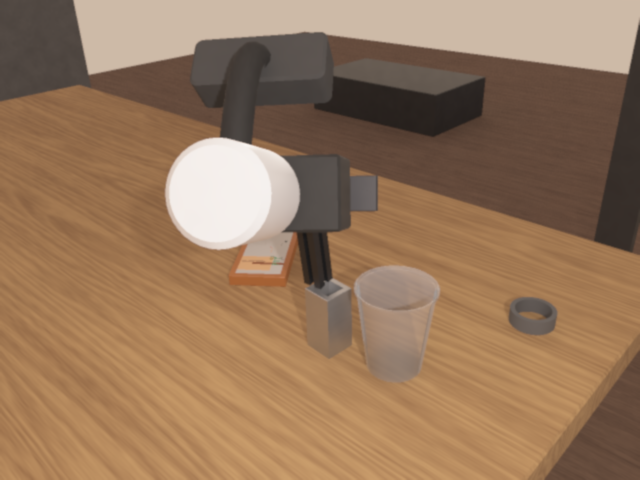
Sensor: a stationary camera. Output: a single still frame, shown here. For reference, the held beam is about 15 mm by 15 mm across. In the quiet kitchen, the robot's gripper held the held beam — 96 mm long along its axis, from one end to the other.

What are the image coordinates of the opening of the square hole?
(328, 288)

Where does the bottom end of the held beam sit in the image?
(318, 280)

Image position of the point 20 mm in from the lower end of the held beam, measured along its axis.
(315, 258)

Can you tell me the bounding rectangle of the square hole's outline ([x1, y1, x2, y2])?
[312, 279, 343, 296]

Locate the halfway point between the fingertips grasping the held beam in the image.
(308, 195)

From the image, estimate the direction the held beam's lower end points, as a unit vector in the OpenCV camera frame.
[0.11, 0.83, 0.55]

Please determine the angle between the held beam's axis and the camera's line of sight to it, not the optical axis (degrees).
52°

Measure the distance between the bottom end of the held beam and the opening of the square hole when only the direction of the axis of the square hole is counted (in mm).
3 mm

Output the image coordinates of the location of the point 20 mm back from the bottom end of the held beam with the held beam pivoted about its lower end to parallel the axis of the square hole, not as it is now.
(317, 256)

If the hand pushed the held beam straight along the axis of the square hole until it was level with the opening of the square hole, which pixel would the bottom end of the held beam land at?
(318, 283)

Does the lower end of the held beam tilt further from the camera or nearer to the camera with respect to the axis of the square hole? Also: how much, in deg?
Further, 6°

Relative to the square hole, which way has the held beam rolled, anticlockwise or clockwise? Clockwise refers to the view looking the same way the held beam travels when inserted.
Anticlockwise

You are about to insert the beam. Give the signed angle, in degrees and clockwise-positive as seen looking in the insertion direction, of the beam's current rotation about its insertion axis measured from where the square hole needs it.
-10°

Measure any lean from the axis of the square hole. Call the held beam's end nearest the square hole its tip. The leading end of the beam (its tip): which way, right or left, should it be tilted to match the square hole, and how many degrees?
Left, 5°

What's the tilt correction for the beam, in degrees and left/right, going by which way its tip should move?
5° left

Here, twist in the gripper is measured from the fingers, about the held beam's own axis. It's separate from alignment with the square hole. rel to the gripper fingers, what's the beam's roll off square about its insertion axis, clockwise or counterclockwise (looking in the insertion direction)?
clockwise

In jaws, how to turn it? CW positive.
-29°

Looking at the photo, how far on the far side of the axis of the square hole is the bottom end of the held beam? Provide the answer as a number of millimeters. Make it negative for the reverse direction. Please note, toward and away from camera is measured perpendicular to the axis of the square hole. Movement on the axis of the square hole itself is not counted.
+6

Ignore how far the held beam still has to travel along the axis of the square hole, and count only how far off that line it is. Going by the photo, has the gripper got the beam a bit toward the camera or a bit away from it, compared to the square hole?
A bit away from the camera, 6 mm.

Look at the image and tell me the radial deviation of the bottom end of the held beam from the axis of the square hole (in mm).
9 mm

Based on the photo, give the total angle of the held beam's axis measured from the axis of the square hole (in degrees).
8°
